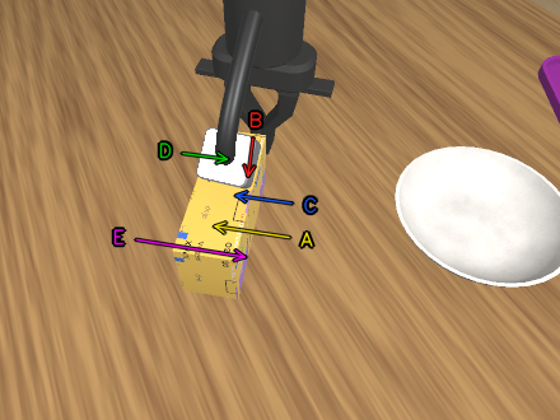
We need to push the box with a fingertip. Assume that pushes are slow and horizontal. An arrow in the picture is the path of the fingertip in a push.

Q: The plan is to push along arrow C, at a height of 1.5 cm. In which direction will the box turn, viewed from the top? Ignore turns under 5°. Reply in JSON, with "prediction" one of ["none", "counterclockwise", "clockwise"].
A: {"prediction": "counterclockwise"}
